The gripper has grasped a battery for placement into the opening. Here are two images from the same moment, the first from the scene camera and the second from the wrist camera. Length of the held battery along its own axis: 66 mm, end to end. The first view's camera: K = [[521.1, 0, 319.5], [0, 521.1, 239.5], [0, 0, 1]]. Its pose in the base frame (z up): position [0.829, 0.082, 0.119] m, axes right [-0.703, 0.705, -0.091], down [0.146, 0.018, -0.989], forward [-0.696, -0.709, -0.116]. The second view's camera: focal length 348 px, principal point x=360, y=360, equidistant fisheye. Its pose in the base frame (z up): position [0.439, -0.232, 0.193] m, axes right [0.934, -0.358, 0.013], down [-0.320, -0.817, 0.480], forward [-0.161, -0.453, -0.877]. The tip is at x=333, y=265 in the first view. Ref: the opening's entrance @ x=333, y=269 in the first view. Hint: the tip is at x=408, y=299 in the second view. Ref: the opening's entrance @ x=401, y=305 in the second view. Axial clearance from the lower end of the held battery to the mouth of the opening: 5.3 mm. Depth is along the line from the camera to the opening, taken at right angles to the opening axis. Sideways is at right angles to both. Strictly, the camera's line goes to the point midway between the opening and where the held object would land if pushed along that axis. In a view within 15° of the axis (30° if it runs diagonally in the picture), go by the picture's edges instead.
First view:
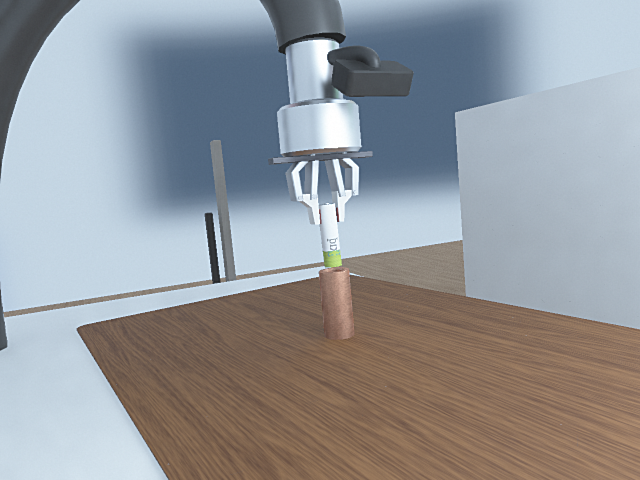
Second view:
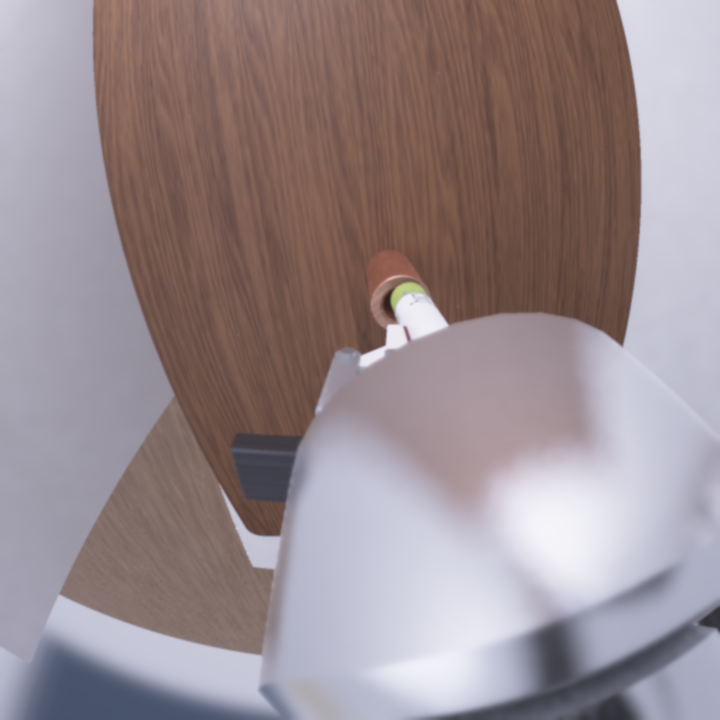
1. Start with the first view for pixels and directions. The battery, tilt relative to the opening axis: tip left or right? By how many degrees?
Right, 2°
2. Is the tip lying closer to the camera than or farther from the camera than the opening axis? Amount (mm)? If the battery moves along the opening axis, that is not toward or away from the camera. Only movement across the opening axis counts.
Closer, 5.8 mm
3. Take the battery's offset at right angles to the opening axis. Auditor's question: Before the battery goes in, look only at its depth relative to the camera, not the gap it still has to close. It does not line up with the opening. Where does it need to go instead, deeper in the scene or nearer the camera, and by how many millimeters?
Deeper in the scene, 5.8 mm
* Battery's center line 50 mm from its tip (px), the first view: x=327, y=218
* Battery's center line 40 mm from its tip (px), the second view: x=425, y=332
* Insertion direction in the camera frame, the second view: [-0.01, -0.48, 0.88]
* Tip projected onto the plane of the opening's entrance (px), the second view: x=407, y=296
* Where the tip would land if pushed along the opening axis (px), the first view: x=333, y=270
